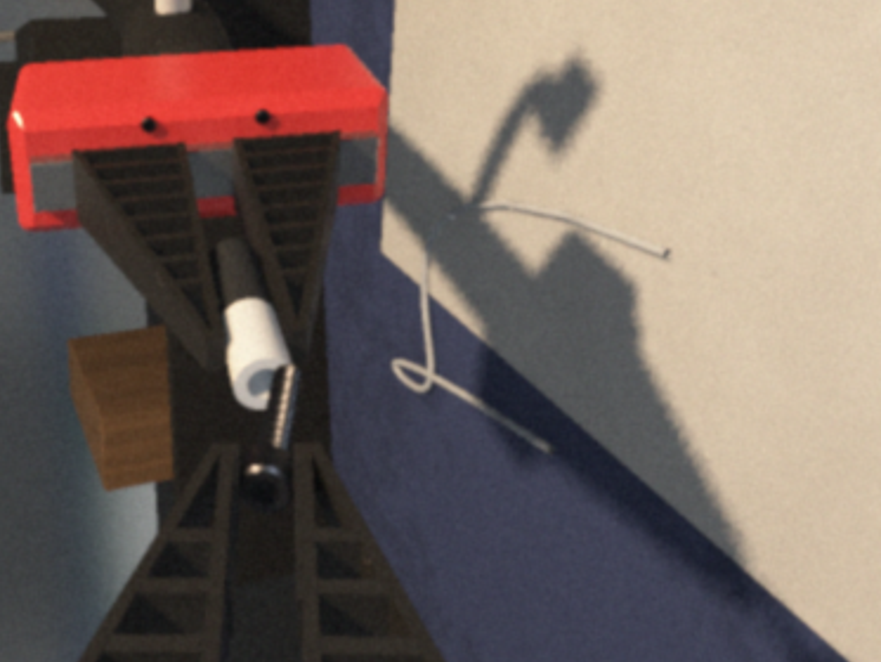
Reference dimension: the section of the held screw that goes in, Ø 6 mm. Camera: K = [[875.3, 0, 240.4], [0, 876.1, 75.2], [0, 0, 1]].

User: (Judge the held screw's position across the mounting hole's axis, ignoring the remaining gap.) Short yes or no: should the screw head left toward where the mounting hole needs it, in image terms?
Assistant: Yes
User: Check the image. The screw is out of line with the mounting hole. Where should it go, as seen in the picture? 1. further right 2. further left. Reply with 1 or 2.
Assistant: 2
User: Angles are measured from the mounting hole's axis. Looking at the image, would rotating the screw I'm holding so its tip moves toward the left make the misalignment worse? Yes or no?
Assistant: No
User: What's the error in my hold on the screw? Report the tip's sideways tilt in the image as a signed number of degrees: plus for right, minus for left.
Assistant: 16°
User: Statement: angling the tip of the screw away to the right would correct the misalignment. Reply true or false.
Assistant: false
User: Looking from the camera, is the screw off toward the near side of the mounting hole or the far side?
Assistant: Near side
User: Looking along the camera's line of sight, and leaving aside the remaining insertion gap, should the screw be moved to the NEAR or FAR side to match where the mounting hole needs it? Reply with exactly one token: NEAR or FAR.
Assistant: FAR
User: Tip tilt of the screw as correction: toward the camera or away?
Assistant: As correction, the tip should be tilted 11° toward the camera.
